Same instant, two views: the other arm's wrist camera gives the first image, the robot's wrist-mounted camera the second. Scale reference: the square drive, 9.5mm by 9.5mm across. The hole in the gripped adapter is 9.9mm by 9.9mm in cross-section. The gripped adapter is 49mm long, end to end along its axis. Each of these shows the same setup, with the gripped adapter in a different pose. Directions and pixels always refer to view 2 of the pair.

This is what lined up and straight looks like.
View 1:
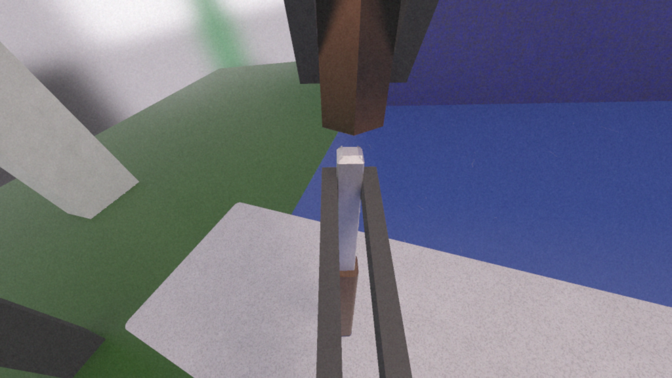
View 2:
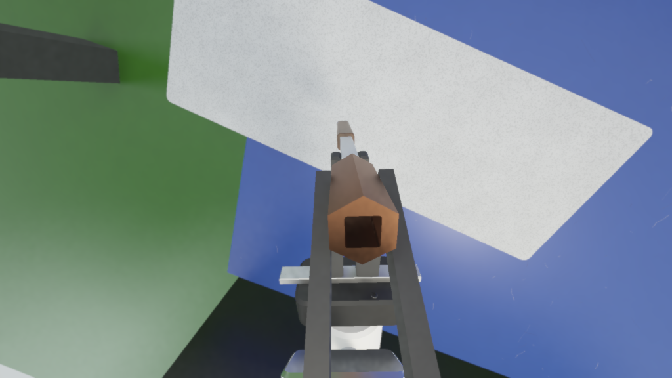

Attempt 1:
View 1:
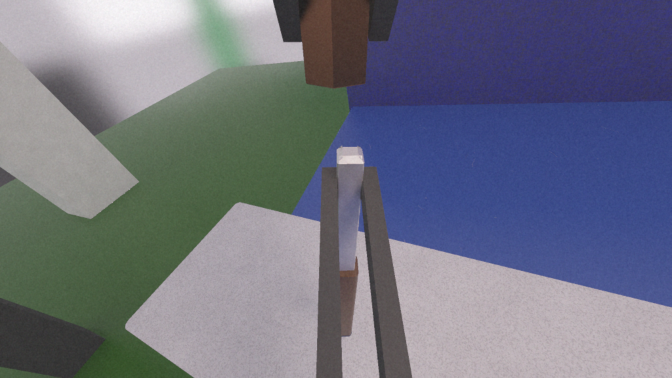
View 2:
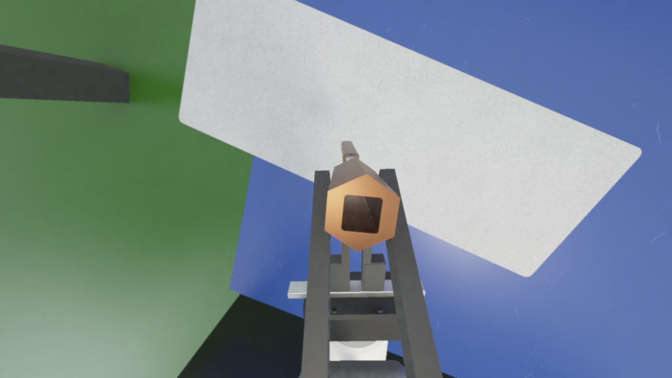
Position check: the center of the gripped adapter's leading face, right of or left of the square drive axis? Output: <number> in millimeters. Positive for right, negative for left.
-1.8

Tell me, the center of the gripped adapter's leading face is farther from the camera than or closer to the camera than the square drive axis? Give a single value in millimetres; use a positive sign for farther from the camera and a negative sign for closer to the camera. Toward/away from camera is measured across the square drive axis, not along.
-11.1

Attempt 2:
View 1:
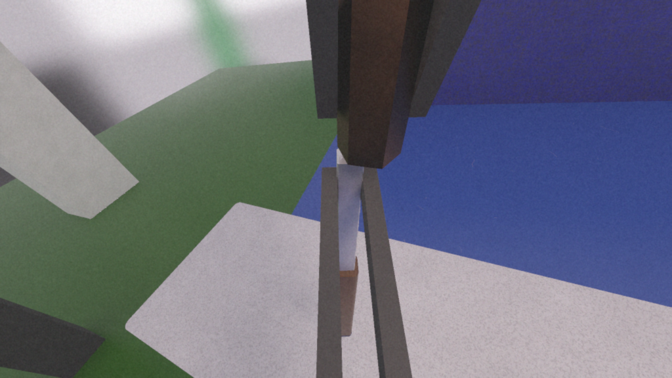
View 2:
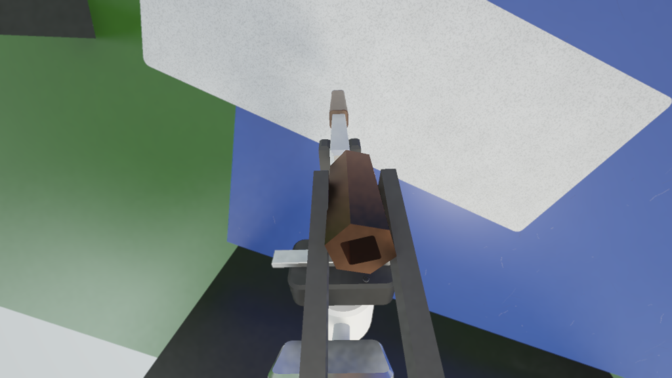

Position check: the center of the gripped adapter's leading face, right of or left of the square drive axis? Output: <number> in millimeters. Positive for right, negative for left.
+5.5

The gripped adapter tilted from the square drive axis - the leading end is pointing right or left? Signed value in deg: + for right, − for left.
+1

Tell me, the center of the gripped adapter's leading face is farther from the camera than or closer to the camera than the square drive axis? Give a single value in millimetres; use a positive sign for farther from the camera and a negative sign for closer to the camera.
+3.9
